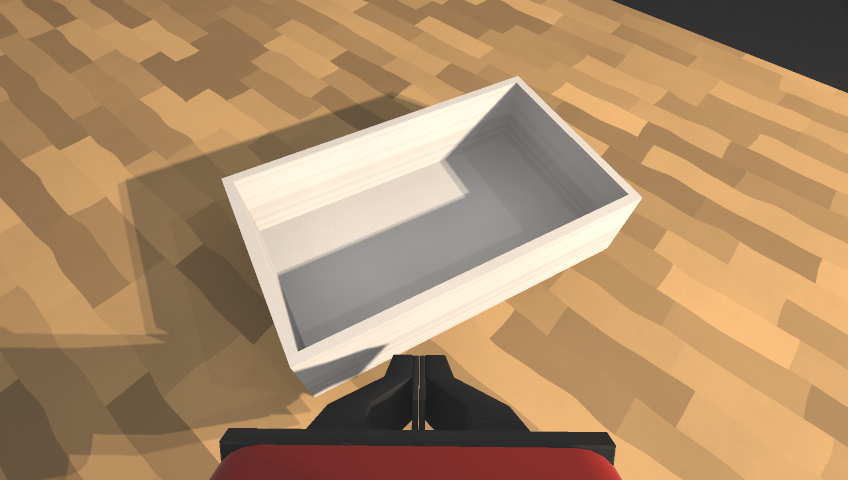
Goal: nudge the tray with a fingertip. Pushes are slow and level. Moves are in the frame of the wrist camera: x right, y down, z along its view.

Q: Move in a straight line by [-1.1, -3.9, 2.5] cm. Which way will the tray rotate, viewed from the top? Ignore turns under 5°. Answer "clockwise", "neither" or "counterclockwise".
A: clockwise

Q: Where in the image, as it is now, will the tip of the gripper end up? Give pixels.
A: [392, 264]

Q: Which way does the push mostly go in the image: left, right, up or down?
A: up

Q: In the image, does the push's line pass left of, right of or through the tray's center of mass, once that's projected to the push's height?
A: Left of it

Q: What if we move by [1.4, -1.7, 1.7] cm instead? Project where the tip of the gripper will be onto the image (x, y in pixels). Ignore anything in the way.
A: [454, 319]

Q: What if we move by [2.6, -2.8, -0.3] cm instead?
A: [493, 300]
